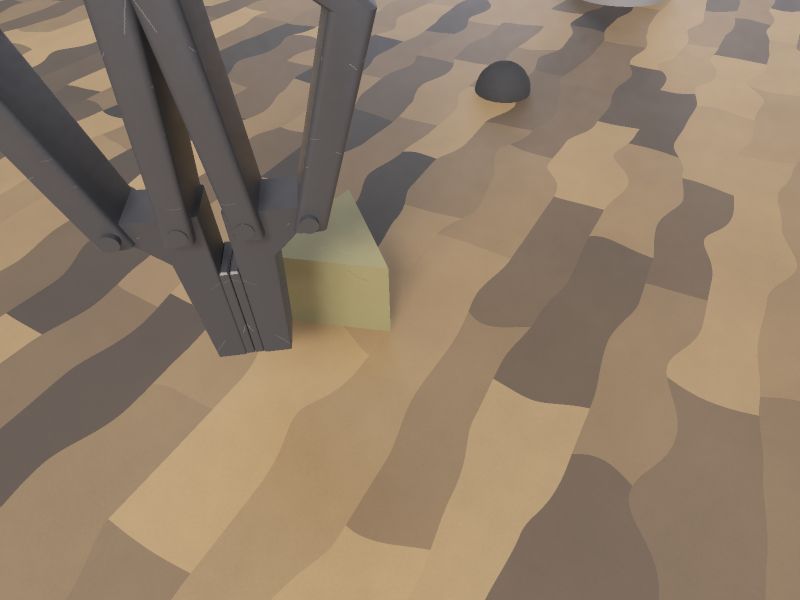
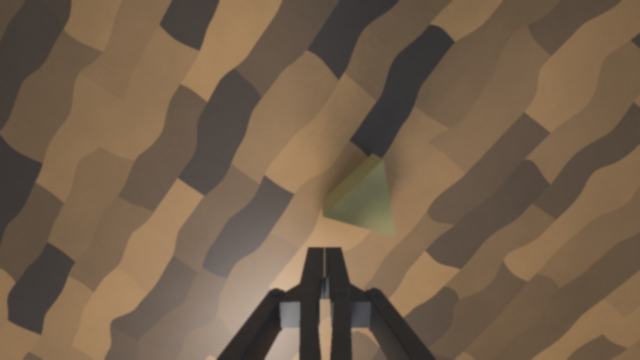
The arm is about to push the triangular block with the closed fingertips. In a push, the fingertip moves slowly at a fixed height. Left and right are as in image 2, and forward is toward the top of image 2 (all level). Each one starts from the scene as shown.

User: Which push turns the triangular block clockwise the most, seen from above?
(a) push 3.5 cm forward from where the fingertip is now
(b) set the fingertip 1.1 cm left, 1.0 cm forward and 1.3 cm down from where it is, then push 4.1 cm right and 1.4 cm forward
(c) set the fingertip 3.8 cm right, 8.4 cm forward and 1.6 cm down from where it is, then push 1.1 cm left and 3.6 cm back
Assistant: (a)

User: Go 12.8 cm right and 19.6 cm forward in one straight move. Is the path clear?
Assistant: No

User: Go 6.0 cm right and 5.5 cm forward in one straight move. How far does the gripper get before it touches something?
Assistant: About 2.2 cm

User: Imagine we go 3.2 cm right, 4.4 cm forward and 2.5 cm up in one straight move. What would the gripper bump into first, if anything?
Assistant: Nothing

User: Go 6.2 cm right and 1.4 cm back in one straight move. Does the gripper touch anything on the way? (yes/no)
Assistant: no

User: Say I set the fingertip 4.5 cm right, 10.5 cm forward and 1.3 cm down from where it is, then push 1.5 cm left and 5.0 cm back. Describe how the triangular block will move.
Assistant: It slides along with almost no turn.
